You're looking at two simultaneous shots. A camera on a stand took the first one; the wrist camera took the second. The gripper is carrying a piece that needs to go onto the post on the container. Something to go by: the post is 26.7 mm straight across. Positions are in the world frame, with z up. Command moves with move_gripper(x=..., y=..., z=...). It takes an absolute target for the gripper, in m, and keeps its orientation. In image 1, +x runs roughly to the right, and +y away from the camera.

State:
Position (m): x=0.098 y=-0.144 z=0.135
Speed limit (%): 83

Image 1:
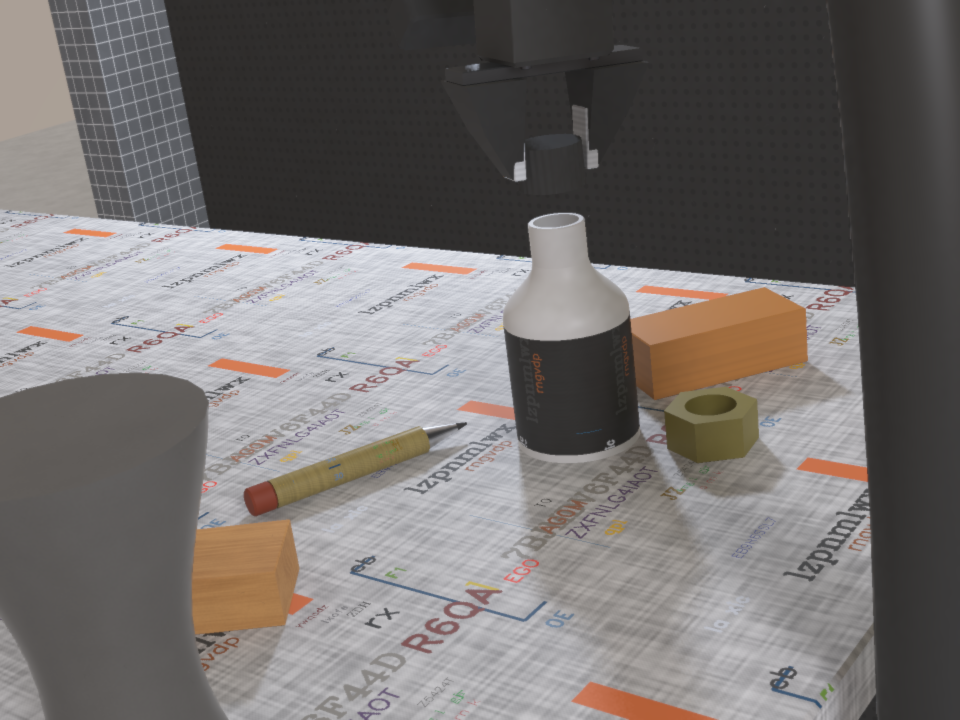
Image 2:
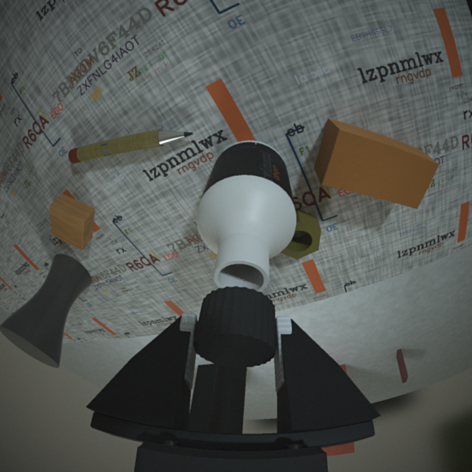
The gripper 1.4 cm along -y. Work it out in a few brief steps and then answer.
Now at x=0.098 y=-0.144 z=0.135
Move by x=0.000 y=-0.014 z=0.000
x: 0.098 + 0.000 = 0.098
y: -0.144 - 0.014 = -0.158
z: 0.135 + 0.000 = 0.135
Answer: move_gripper(x=0.098, y=-0.158, z=0.135)
